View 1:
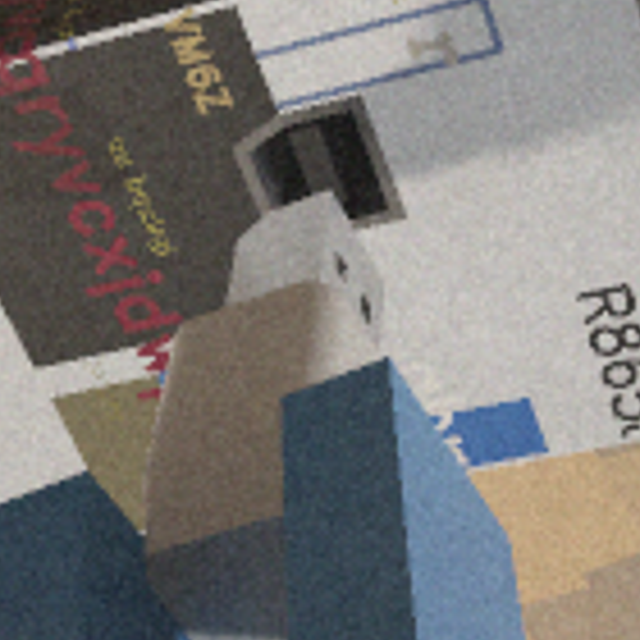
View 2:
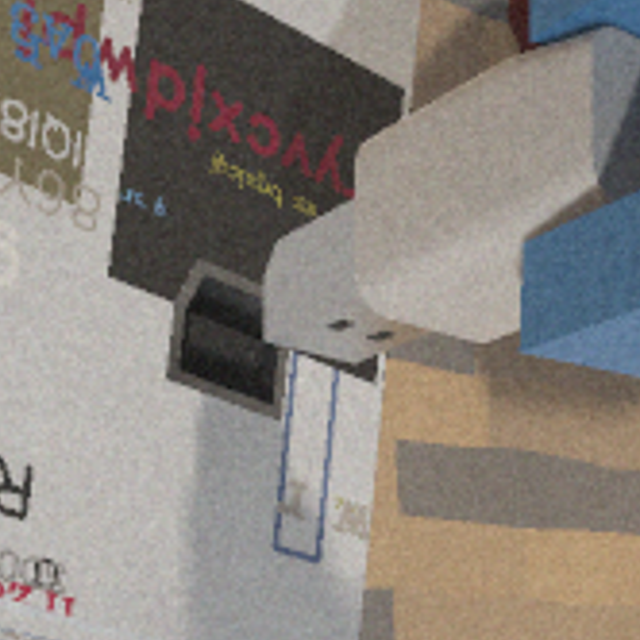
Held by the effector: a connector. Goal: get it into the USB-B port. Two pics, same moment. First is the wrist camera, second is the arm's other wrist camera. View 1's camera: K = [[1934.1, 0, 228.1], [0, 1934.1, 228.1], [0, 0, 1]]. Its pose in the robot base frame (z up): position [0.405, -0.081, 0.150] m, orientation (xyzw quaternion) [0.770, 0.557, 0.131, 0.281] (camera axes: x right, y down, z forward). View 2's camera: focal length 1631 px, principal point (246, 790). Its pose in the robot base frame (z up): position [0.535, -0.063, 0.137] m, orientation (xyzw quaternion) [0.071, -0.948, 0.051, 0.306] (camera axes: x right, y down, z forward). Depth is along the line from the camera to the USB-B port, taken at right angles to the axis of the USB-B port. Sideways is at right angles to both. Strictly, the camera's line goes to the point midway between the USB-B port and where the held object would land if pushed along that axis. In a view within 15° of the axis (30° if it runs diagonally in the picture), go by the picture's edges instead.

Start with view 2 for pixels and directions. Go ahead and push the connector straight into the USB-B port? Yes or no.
No. Turn the connector 8 deg clockwise, as seen from its tail end. Then push it straight in.
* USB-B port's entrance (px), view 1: (316, 173)
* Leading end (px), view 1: (307, 252)
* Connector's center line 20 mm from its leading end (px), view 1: (279, 462)
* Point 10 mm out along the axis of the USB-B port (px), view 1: (305, 260)
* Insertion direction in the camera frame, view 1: [0.11, -0.58, 0.81]
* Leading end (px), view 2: (307, 302)
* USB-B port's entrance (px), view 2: (231, 338)
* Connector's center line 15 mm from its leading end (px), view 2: (457, 230)
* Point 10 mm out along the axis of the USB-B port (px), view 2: (315, 297)
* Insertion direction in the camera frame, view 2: [-0.59, 0.05, 0.81]
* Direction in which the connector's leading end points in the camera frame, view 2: [-0.59, 0.05, 0.81]
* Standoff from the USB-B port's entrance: 9 mm
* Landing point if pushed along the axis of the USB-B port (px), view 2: (231, 338)
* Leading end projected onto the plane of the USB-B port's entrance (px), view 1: (317, 174)
